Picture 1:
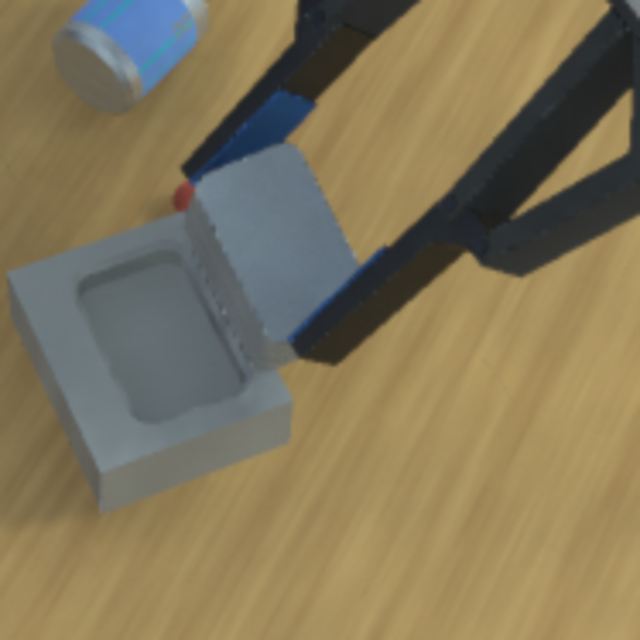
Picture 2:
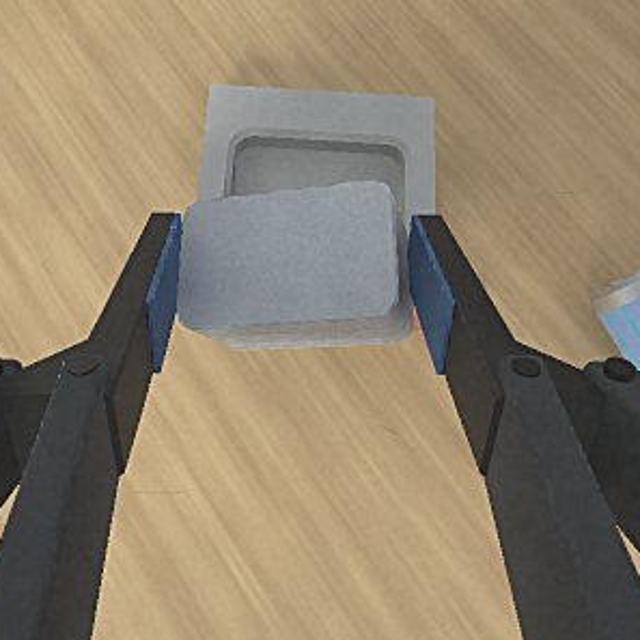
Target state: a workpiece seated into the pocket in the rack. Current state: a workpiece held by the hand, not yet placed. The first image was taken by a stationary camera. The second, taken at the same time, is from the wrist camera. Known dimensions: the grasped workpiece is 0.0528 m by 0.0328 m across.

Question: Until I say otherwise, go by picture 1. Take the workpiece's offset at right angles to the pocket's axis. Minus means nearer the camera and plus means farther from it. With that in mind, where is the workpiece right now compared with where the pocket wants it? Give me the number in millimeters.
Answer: +14.6 mm
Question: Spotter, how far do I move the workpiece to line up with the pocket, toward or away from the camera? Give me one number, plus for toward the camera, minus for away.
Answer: +14.6 mm
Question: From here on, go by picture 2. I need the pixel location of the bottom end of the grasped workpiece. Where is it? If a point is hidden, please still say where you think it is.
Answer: (315, 288)
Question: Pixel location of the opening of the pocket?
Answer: (318, 186)
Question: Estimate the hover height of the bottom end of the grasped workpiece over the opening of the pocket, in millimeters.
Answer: 8.4 mm
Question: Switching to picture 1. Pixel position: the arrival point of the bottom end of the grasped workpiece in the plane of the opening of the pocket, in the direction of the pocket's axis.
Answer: (266, 290)
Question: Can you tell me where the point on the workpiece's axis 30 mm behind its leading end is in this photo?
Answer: (283, 242)
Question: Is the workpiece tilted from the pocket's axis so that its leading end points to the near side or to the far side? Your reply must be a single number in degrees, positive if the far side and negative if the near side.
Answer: 17
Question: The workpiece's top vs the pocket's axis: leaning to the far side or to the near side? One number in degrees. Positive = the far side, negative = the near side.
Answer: -17
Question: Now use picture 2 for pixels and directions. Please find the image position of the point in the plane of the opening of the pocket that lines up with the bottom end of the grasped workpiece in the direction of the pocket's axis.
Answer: (313, 294)
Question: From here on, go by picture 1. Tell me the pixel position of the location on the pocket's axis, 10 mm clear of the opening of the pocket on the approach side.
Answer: (159, 310)
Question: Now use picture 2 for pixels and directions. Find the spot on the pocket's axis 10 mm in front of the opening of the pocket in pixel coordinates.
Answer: (320, 173)
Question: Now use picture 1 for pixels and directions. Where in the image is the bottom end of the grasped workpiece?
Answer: (267, 274)
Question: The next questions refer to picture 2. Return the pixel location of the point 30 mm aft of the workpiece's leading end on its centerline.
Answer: (282, 256)
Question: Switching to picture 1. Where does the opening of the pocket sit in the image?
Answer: (159, 329)
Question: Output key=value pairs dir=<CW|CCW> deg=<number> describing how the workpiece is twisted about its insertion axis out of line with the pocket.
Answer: dir=CCW deg=3
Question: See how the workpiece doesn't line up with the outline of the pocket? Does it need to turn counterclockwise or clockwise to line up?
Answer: clockwise
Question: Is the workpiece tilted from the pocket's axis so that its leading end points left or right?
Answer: Left
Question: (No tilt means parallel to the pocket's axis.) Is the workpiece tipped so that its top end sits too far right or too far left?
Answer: right
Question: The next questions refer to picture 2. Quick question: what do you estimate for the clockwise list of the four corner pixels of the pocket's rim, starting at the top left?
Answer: (235, 131), (406, 142), (405, 245), (225, 233)
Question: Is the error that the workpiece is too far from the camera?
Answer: No
